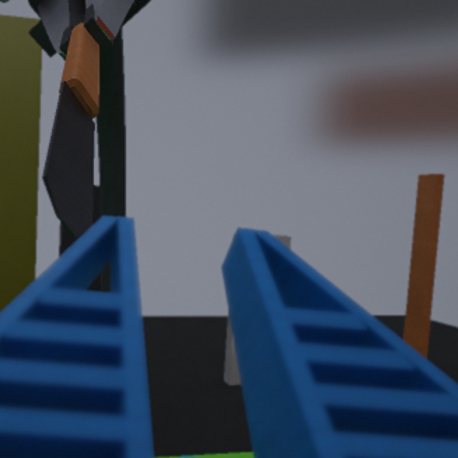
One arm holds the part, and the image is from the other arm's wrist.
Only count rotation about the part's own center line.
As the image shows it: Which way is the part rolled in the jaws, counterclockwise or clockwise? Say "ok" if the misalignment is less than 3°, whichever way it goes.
Clockwise
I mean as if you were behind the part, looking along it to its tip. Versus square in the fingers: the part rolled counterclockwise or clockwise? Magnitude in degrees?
7° counterclockwise
